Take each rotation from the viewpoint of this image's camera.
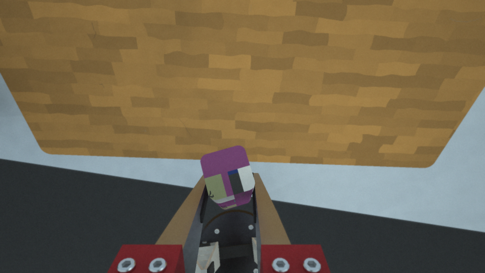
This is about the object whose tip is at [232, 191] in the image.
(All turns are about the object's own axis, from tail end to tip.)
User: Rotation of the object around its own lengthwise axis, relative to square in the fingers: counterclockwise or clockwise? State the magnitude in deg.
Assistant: counterclockwise, 16°
